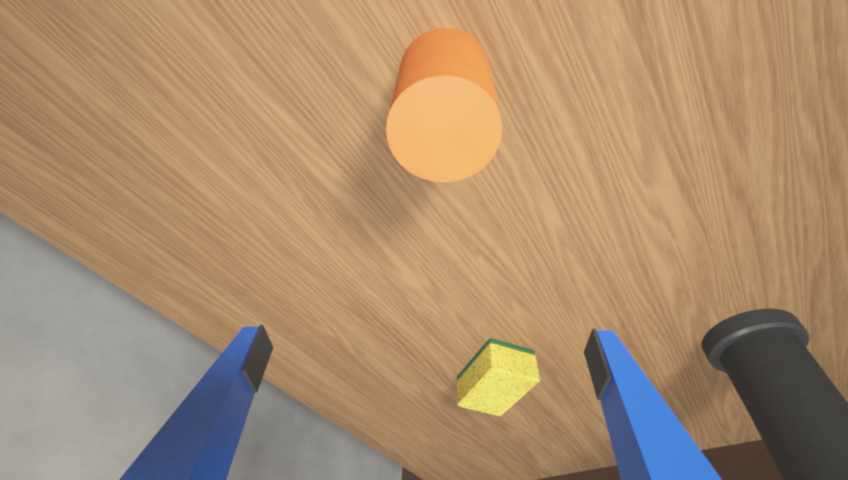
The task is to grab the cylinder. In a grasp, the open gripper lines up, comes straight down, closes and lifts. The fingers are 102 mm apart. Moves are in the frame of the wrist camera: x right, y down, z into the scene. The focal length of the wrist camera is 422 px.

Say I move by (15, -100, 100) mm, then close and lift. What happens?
It's held firmly, and lifts cleanly.

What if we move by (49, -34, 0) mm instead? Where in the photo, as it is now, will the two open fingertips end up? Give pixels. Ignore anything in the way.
(419, 230) and (744, 230)

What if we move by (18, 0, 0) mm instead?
(323, 335) and (643, 340)

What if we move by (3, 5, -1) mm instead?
(277, 352) and (599, 357)
